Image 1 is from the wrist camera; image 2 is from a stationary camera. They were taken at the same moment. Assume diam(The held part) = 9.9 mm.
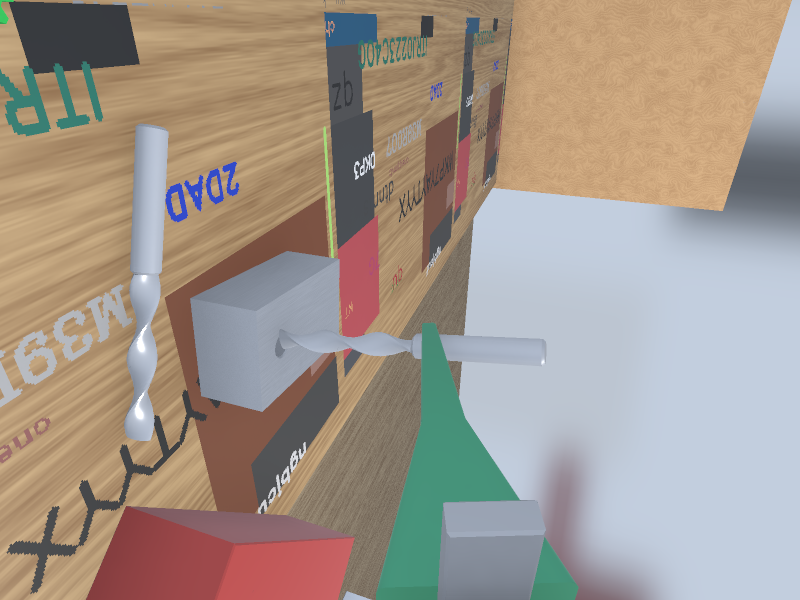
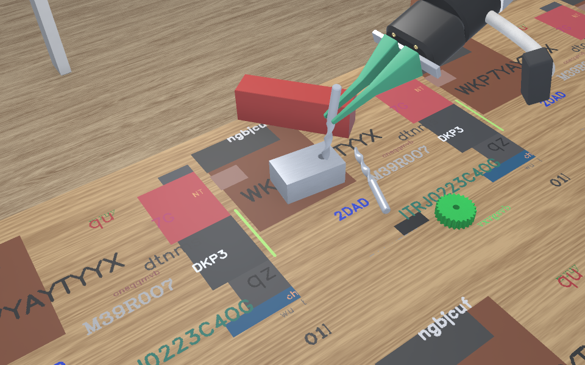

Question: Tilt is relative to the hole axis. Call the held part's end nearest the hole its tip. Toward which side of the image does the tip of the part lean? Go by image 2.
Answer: Left
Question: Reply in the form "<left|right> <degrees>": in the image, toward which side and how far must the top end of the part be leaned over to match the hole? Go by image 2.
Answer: left 6
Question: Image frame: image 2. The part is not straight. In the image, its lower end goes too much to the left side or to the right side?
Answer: left
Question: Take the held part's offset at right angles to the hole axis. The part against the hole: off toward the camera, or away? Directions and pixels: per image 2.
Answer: toward the camera
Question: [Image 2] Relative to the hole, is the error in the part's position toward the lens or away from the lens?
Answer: Toward the lens
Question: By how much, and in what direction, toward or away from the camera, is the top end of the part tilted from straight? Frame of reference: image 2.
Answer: 7° toward the camera
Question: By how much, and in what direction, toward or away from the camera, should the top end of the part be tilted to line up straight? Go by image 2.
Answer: 7° away from the camera
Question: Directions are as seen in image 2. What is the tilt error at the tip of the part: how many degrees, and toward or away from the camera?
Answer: 7° away from the camera
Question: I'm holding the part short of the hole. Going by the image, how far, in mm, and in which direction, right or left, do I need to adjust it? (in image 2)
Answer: 2.8 mm, left
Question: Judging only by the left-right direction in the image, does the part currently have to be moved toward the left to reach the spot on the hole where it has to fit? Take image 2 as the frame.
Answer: Yes
